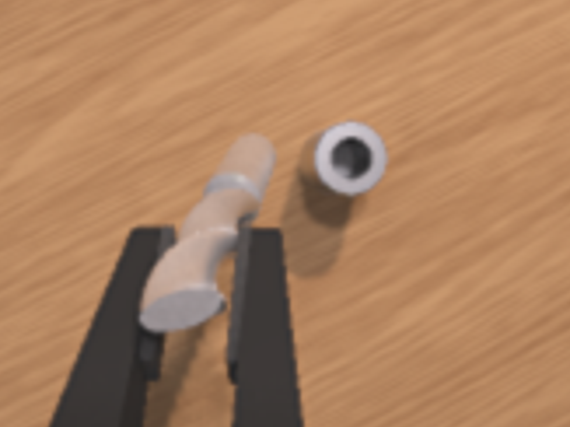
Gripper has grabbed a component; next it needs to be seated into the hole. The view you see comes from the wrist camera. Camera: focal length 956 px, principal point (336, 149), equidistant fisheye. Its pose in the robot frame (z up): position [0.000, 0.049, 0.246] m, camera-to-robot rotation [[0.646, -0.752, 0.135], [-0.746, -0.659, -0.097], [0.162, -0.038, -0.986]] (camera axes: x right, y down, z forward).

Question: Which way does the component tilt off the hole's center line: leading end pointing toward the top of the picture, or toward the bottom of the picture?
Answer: Up

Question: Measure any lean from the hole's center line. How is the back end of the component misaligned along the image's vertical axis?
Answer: Tilted down

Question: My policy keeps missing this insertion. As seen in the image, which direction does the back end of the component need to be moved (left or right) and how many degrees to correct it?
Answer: Right, 9 degrees

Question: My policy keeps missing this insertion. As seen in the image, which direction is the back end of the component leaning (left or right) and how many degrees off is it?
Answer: Left, 9 degrees

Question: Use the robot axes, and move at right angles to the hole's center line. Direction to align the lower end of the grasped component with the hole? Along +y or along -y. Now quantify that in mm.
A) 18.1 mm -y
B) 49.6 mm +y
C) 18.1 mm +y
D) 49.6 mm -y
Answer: A

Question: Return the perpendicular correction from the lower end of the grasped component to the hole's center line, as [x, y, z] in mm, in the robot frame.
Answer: [16.1, -18.1, 0.0]

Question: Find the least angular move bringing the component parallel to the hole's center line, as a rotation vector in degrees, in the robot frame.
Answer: [-1, 15, 0]

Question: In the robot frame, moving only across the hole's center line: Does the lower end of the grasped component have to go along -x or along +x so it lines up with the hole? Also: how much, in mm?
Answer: 16.1 mm +x

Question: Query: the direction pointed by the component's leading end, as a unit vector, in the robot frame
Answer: [0.26, 0.02, -0.96]
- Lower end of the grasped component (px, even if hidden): (252, 156)
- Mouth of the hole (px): (351, 158)
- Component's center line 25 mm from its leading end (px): (241, 181)
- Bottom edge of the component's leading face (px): (253, 174)
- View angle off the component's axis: 11°
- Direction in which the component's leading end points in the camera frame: [0.00, -0.17, 0.98]
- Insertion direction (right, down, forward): [-0.16, 0.04, 0.99]

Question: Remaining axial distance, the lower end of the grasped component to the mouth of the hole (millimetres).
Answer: Can't tell exactly when looking along the axis: about 16 to 39 mm. A side view would help.
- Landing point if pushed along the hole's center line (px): (246, 159)
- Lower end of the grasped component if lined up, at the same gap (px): (368, 155)
